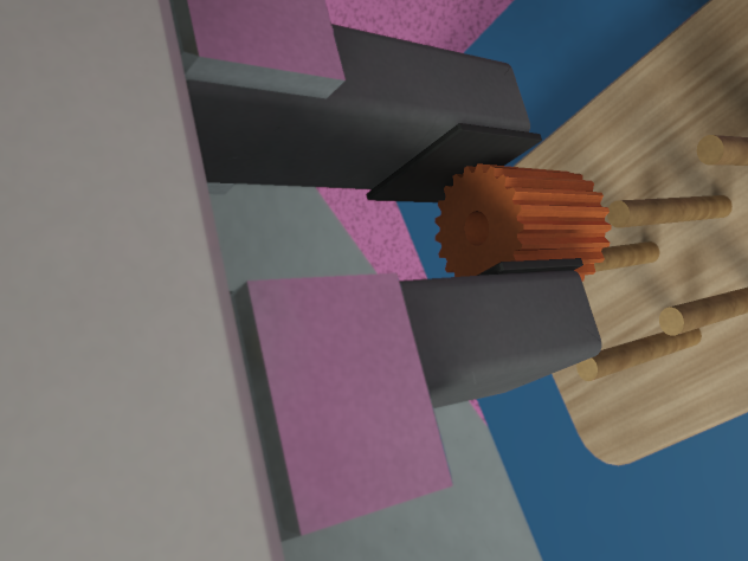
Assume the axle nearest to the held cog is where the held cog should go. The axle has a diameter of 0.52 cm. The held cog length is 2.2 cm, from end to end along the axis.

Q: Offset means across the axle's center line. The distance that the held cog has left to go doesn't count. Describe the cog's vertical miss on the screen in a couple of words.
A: Too far down
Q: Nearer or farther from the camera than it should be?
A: farther
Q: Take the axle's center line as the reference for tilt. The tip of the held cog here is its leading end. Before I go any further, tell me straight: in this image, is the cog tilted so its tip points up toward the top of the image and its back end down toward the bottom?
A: No
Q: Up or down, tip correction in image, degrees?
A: Up 3°
